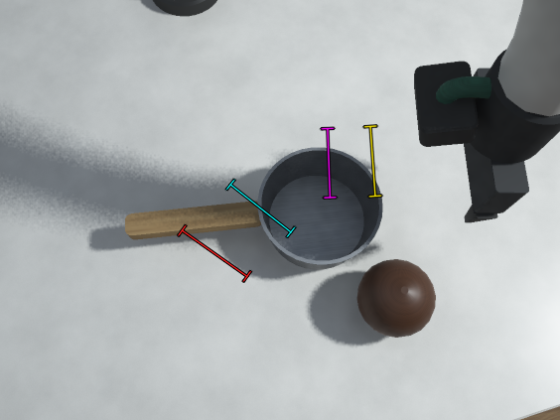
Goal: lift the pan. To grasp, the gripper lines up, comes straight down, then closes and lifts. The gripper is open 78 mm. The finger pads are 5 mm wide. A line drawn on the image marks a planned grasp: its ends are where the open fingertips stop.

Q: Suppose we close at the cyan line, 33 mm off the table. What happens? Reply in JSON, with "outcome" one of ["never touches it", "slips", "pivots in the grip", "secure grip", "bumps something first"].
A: {"outcome": "pivots in the grip"}
